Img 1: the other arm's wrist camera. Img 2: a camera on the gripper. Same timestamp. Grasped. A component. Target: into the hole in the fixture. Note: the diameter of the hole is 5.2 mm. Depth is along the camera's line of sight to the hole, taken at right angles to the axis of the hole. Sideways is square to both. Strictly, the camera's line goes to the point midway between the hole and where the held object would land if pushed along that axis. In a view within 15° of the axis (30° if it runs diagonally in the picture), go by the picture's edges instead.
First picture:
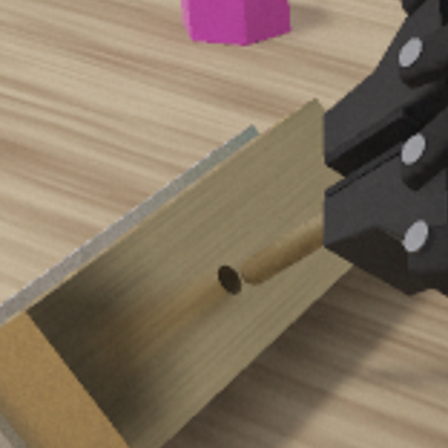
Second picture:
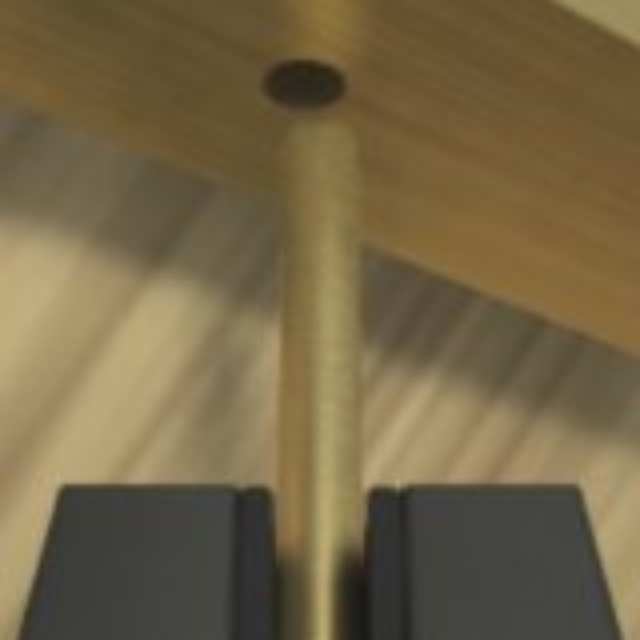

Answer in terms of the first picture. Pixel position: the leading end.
(245, 276)

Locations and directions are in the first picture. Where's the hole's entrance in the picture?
(229, 279)

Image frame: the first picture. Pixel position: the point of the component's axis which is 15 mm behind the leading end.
(308, 238)

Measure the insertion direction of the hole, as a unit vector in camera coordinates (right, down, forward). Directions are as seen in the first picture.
[-0.77, 0.35, 0.53]

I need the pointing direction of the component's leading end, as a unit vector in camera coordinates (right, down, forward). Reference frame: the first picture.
[-0.77, 0.35, 0.53]

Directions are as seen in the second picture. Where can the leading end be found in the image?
(320, 122)

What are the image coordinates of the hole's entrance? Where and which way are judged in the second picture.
(304, 85)

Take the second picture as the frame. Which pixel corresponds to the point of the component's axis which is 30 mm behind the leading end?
(320, 591)

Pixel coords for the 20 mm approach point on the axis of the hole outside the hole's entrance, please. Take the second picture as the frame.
(302, 380)

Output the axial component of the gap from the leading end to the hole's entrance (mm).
1.2 mm

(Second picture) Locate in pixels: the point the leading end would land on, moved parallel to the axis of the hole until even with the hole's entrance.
(320, 106)

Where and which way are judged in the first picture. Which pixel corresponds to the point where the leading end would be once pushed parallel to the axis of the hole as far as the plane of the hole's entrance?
(240, 279)

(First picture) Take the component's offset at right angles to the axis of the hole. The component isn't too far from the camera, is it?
Yes, it is.
